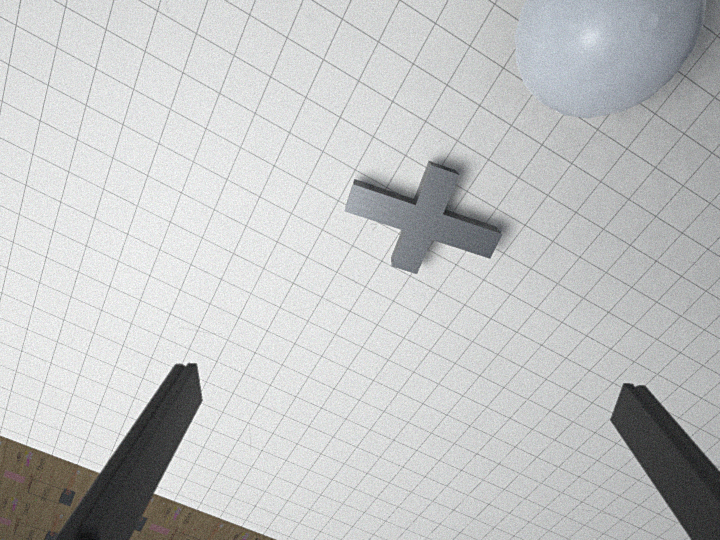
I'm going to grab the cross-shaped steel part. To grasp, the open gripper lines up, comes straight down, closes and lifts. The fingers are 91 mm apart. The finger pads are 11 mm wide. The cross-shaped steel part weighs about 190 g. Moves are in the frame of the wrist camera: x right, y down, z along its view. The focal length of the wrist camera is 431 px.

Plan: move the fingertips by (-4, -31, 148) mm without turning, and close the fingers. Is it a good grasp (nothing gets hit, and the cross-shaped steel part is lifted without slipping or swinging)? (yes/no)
no
